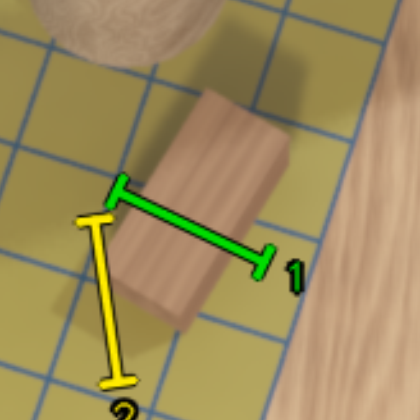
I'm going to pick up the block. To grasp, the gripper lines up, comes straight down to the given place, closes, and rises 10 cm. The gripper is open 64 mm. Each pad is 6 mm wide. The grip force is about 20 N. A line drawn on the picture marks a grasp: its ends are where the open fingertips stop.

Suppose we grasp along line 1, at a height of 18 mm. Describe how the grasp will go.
It's held firmly, and lifts cleanly.
